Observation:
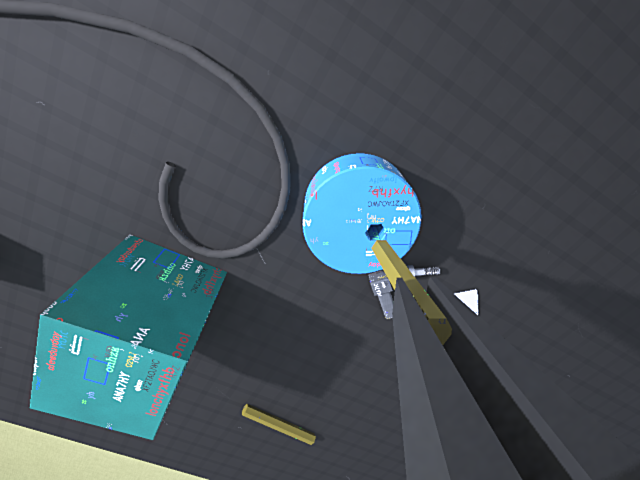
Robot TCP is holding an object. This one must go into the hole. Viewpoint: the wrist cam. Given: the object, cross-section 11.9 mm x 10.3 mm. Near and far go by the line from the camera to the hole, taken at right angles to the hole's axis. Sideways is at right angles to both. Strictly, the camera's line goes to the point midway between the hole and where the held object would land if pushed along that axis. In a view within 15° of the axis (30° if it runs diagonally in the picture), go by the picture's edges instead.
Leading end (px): (380, 248)
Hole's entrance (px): (376, 232)
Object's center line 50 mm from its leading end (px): (403, 282)
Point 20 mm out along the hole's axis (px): (381, 247)
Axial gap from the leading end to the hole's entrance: 20 mm
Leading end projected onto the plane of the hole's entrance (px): (375, 232)
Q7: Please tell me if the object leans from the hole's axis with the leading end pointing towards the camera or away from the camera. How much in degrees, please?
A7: Away, 10.2 degrees
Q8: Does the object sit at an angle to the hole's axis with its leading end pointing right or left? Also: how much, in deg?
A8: Left, 5.5 degrees
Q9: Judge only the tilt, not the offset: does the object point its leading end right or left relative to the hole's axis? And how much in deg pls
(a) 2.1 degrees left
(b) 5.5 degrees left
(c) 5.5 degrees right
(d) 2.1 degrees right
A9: b
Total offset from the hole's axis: 0 mm
